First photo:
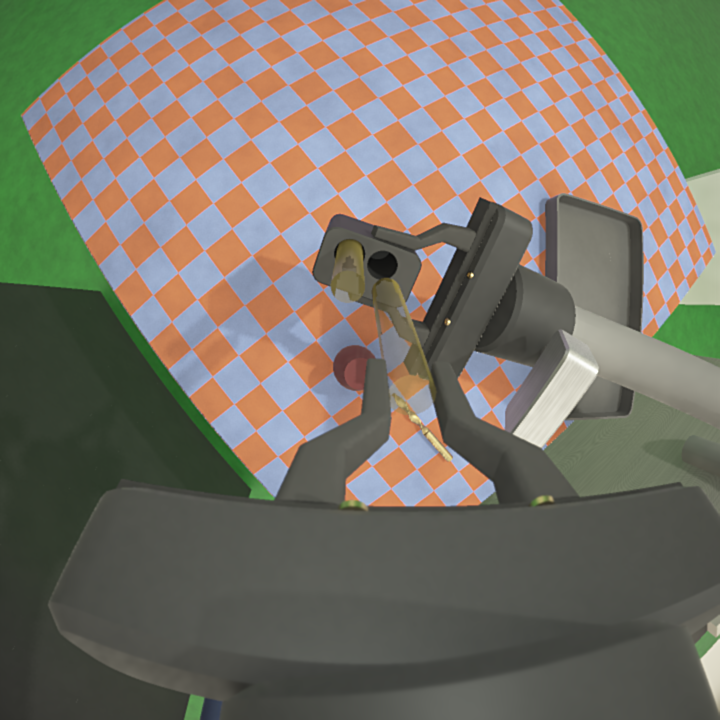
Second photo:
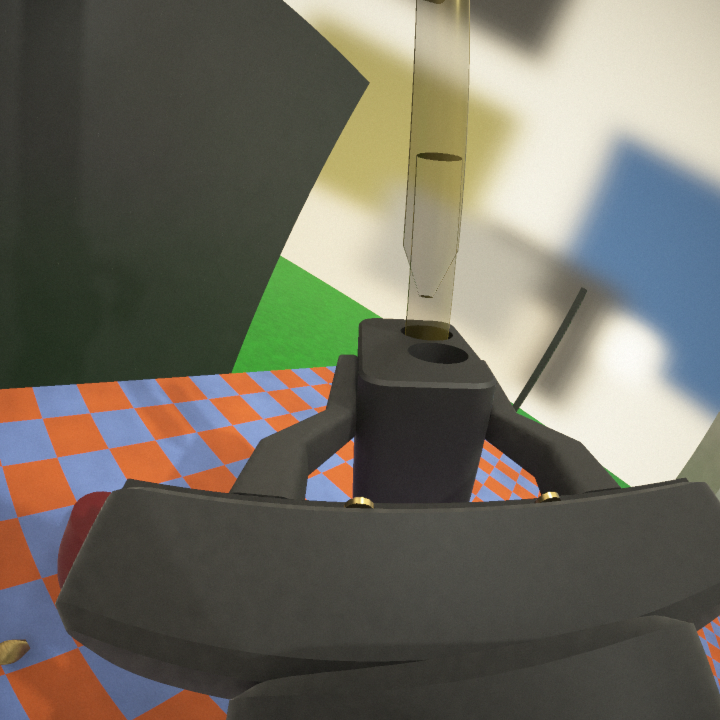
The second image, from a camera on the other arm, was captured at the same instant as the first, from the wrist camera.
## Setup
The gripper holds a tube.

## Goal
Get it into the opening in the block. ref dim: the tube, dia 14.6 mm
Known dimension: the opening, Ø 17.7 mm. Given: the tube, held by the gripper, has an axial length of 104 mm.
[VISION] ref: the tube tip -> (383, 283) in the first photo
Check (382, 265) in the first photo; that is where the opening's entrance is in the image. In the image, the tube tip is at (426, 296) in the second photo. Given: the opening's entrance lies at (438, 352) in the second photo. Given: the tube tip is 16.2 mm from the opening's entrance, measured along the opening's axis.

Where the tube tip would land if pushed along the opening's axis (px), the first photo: (381, 274)

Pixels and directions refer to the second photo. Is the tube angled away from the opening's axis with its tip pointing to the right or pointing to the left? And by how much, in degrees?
Left, 1°
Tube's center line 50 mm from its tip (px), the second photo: (439, 110)
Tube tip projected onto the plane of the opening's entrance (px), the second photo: (420, 353)
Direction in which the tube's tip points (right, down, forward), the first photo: [-0.02, -0.49, 0.87]
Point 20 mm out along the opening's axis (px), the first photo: (385, 275)

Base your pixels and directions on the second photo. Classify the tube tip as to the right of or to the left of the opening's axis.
Left

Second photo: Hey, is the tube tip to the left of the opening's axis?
Yes

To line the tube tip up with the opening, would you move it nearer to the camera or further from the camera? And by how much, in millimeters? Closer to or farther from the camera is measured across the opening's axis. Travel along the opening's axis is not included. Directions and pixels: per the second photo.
Further, 2.8 mm

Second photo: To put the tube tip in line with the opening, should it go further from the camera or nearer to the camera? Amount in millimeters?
Further, 2.8 mm
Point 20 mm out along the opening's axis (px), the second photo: (445, 282)

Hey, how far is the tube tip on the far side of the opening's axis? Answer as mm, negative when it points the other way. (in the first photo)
+5.4
